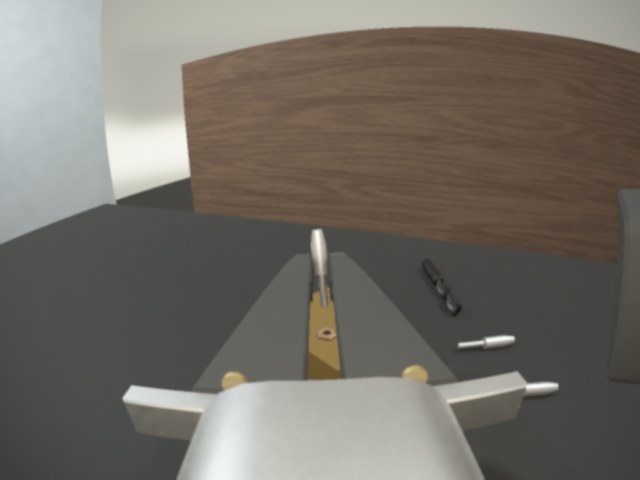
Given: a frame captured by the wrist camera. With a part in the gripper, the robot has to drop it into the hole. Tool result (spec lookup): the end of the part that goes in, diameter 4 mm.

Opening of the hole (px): [326, 332]
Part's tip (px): [324, 306]
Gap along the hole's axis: 16.6 mm
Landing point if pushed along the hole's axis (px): [325, 333]
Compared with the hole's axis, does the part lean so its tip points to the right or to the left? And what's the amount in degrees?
4° right
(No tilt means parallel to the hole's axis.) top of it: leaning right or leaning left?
left
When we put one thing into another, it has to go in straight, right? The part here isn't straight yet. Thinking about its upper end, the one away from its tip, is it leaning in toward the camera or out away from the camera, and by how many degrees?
Out away from the camera, 10 degrees.
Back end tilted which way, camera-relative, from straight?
Away from the camera.
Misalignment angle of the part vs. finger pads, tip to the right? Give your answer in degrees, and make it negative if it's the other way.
4
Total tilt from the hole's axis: 11°
